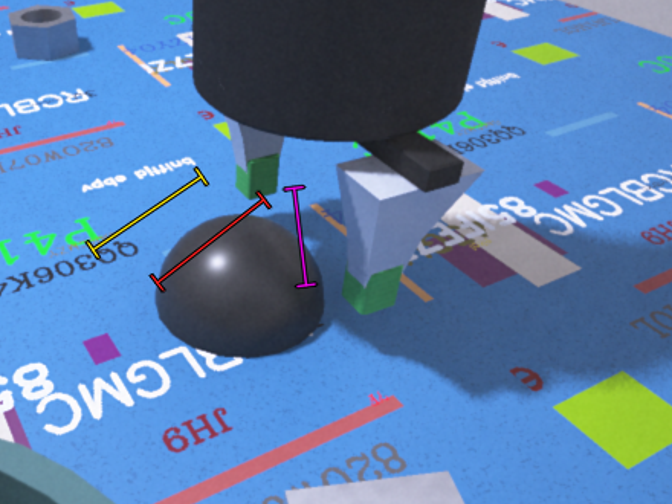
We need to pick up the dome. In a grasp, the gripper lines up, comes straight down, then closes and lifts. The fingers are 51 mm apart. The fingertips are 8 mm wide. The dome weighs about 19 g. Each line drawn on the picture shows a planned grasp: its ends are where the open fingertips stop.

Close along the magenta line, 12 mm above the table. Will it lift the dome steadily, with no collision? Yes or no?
No
